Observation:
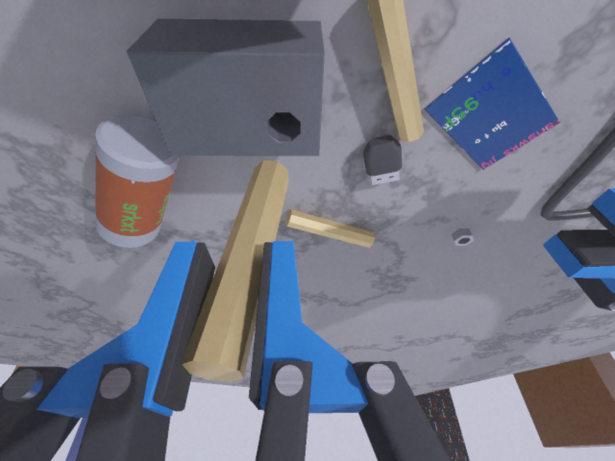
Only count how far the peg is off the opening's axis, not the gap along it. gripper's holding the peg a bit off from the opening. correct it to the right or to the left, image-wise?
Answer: to the right
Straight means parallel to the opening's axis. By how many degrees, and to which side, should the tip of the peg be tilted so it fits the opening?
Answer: 6.8° to the left
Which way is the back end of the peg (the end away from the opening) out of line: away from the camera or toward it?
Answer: Toward it
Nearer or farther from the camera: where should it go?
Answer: nearer
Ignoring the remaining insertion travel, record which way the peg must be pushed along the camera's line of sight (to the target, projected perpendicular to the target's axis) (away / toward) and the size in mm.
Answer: Toward, 3.9 mm
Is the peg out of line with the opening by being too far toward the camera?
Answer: No
